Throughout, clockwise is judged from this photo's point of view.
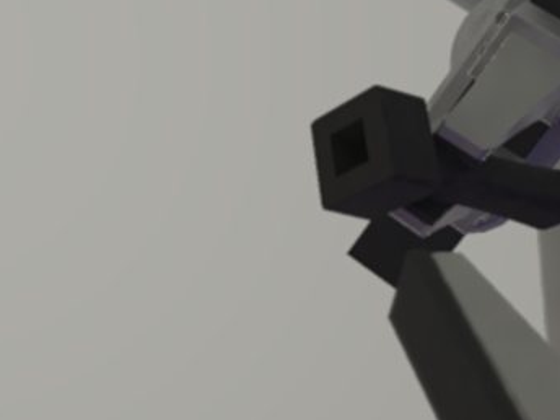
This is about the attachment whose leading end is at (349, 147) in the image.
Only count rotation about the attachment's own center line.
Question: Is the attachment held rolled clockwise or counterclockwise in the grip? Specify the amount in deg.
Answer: 30° clockwise
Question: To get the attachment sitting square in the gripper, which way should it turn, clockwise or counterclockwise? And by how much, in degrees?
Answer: 30° counterclockwise
